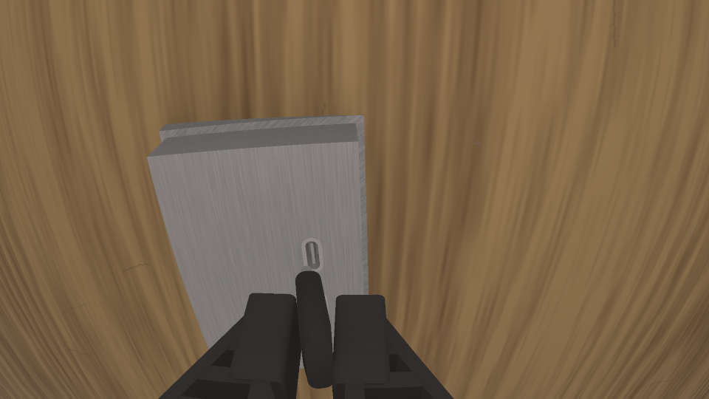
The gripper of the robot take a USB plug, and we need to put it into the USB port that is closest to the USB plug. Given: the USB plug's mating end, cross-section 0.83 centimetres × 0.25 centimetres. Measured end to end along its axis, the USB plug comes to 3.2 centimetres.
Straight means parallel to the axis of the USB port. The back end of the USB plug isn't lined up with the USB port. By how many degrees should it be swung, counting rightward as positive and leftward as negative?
-6°

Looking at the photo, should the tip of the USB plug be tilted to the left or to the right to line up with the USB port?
To the right.

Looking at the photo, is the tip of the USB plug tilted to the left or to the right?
To the left.

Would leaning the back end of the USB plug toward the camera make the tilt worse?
Yes

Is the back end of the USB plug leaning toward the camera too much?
Yes

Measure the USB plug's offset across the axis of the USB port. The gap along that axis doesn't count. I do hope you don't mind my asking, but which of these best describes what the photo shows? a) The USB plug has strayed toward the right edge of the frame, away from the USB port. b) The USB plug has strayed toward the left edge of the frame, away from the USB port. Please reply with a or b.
b
